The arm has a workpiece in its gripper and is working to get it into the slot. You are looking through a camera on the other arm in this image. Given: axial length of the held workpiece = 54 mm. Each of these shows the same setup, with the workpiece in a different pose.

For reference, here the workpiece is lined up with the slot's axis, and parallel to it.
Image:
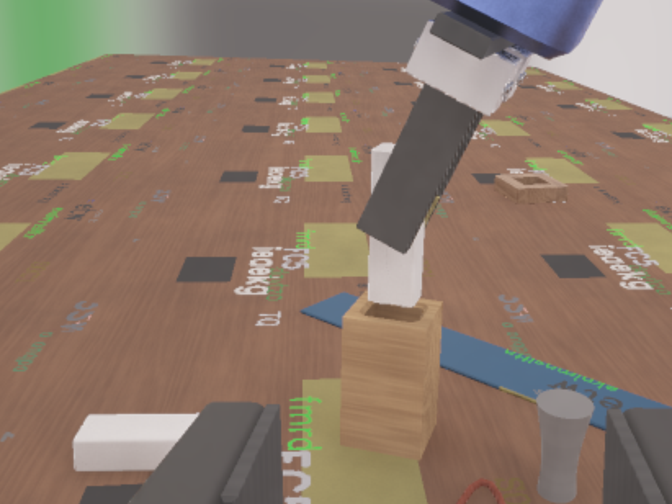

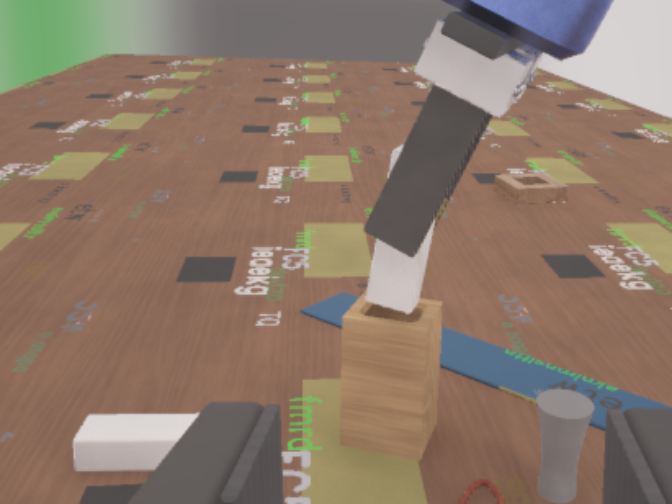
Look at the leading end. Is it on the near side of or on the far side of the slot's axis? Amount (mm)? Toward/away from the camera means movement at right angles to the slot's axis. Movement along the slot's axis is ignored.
near side, 3.3 mm
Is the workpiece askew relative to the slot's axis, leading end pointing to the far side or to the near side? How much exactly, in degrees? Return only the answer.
far side, 2 degrees
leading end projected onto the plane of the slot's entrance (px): (391, 312)
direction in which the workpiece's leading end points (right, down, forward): [-0.19, 0.95, 0.26]

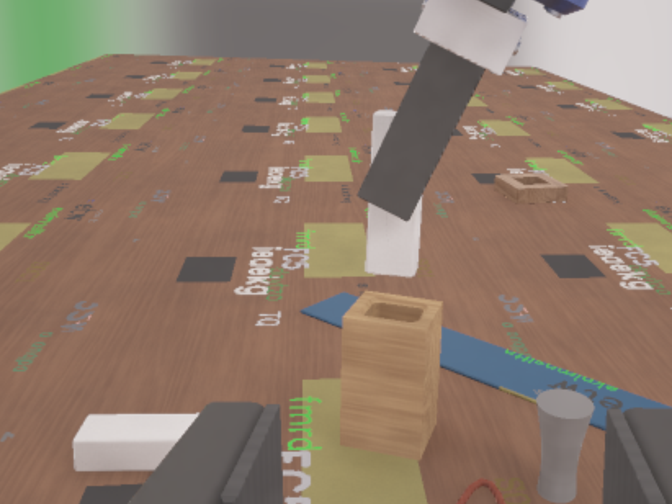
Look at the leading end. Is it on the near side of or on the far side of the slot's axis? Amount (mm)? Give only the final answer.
near side, 3.5 mm
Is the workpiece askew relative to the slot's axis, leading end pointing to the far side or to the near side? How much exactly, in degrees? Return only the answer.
near side, 3 degrees
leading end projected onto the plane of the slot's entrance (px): (390, 313)
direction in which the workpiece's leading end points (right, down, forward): [-0.06, 0.98, 0.19]

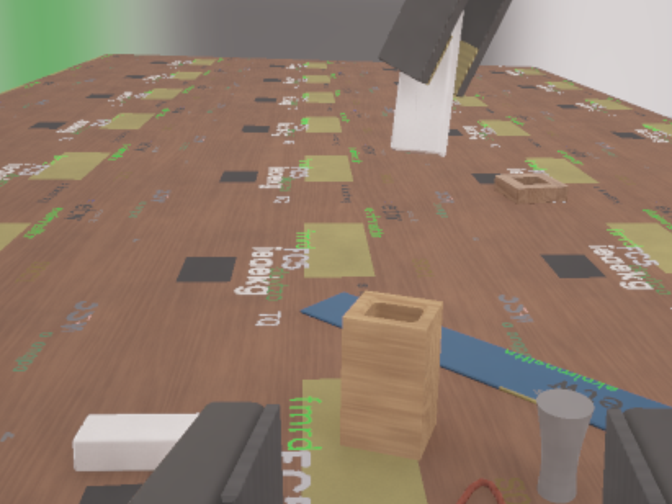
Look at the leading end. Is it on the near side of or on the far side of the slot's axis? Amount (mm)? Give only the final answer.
near side, 3.7 mm
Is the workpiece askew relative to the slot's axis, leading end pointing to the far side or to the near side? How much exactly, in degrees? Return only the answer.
near side, 16 degrees
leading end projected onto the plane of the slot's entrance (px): (411, 314)
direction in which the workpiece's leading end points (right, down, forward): [-0.13, 0.99, -0.03]

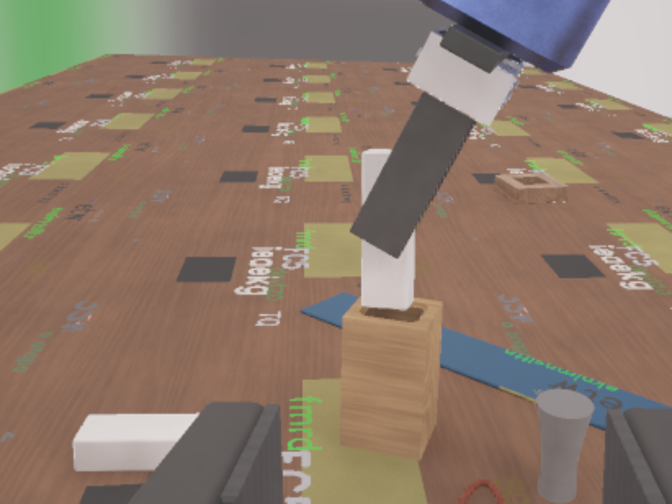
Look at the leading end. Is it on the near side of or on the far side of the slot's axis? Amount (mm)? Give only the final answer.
far side, 0.3 mm
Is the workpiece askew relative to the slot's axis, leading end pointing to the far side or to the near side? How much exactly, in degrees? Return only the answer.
near side, 7 degrees
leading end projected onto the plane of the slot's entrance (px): (387, 308)
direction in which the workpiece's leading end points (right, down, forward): [-0.02, 0.99, 0.13]

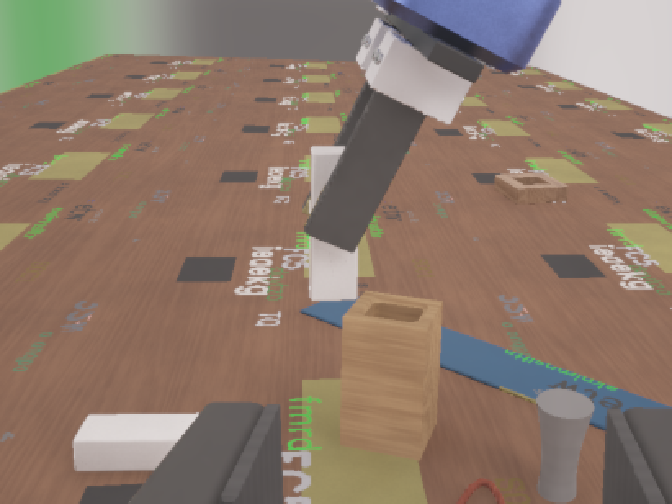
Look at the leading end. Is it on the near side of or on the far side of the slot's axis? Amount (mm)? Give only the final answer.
far side, 11.5 mm
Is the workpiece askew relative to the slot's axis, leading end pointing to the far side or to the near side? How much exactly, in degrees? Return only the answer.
0 degrees
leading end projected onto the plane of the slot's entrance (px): (332, 295)
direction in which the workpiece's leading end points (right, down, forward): [-0.04, 0.97, 0.25]

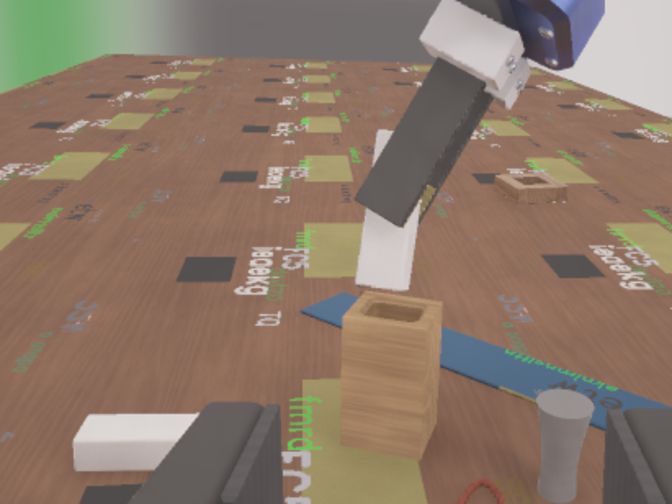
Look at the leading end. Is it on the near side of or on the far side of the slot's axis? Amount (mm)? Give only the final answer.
near side, 2.0 mm
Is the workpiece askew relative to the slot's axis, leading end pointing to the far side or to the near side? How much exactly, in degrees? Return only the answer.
near side, 19 degrees
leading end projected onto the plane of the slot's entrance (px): (381, 311)
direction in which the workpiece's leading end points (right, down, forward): [-0.14, 0.99, -0.10]

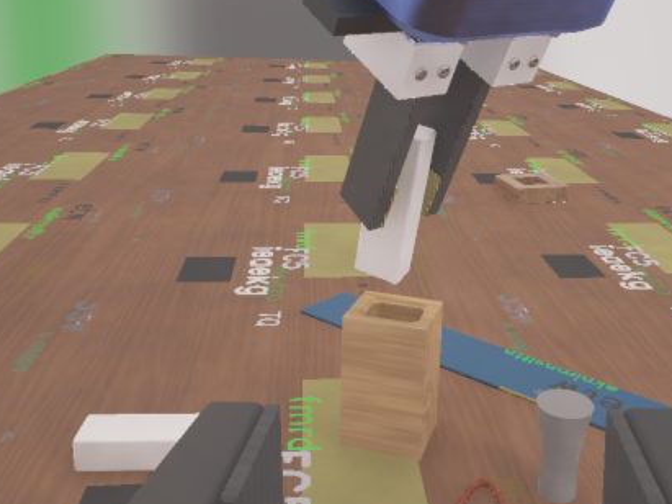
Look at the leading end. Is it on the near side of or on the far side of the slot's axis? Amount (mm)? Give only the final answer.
far side, 2.2 mm
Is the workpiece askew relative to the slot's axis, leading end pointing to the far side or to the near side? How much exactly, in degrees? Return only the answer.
far side, 11 degrees
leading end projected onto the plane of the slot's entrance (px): (380, 306)
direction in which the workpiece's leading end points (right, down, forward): [-0.17, 0.89, 0.42]
